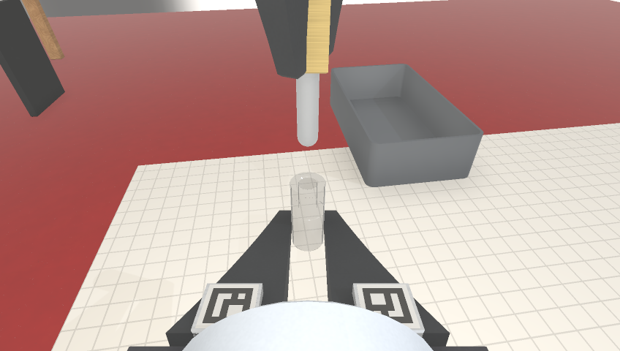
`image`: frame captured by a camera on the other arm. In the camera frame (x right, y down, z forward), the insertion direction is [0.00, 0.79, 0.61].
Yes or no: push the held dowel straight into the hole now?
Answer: Yes. It's lined up and straight, so guide it straight in.

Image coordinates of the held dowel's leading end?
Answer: [307, 144]

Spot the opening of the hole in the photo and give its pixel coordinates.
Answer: [307, 182]

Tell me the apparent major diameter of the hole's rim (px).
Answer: 19 px

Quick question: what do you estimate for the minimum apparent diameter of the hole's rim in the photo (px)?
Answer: 12 px

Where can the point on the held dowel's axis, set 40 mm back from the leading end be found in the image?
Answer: [307, 31]

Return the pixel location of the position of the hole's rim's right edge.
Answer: [317, 182]

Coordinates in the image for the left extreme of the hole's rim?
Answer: [298, 182]

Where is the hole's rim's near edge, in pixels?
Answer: [307, 188]

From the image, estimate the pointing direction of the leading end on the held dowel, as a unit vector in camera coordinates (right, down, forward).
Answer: [0.00, 0.79, 0.61]

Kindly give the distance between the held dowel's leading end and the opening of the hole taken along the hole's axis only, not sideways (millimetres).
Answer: 18 mm

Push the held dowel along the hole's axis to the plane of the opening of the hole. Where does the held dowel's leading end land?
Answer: [307, 182]

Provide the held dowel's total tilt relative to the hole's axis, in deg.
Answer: 0 degrees

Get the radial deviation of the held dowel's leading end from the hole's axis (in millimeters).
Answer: 0 mm
